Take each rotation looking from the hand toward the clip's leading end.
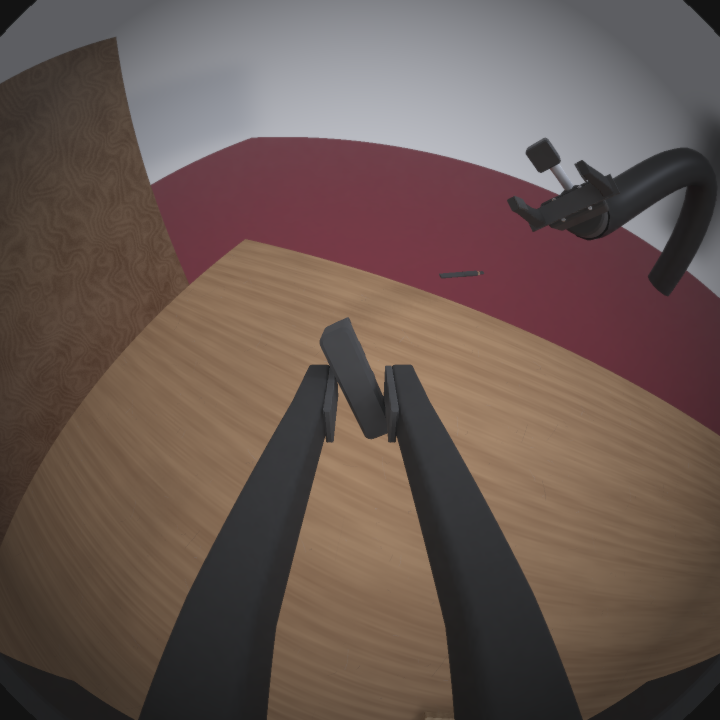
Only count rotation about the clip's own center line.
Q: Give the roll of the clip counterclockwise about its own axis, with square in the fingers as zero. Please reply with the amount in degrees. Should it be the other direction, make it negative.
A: 23
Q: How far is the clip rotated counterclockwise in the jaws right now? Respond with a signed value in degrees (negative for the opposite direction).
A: 23
